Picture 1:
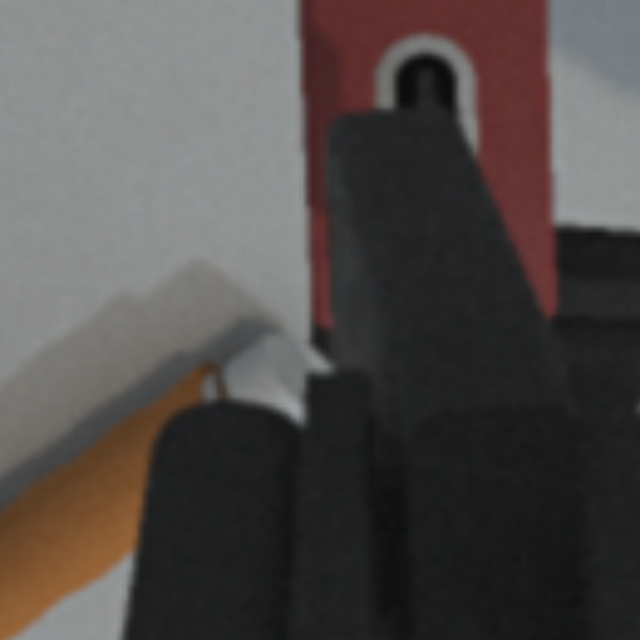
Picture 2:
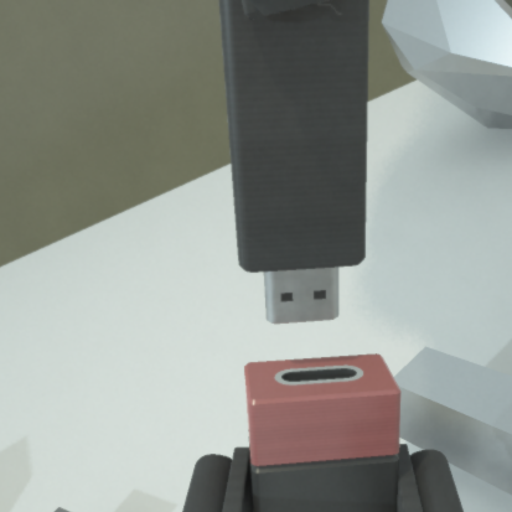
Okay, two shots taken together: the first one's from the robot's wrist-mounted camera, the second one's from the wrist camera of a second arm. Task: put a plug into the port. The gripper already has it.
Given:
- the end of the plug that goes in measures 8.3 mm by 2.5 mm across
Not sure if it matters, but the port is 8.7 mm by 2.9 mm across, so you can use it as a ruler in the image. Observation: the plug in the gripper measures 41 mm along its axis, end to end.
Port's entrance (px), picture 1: [427, 146]
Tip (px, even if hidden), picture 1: [383, 219]
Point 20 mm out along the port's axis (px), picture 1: [423, 276]
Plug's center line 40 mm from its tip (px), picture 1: [493, 589]
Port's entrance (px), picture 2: [319, 375]
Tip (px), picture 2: [302, 318]
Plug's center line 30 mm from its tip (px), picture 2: [294, 29]
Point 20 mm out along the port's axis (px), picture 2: [315, 199]
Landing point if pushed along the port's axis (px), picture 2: [304, 369]
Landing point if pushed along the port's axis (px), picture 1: [386, 180]

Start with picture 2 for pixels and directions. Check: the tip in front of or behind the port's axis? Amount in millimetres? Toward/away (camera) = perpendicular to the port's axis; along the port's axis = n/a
Behind, 2 mm

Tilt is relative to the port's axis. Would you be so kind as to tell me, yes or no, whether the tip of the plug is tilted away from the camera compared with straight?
Yes

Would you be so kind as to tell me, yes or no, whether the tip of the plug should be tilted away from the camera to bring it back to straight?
No

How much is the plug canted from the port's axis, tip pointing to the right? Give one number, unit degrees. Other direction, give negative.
0

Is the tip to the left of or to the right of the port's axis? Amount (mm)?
Left, 2 mm

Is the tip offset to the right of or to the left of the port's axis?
Left

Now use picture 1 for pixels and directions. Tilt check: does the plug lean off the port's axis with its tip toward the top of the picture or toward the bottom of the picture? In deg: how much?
0°

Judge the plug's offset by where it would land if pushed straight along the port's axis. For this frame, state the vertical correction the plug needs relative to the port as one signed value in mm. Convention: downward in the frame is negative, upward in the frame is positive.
+2 mm
